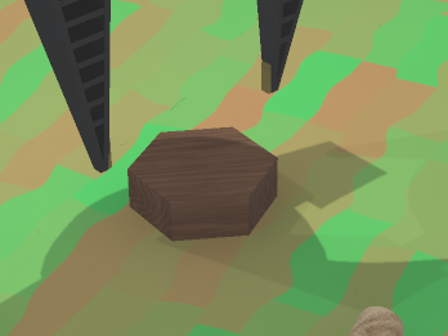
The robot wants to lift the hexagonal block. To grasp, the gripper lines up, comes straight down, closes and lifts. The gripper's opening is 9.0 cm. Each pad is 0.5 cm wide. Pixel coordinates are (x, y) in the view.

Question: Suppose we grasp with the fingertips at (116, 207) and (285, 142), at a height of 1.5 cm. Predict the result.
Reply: It's held firmly, and lifts cleanly.
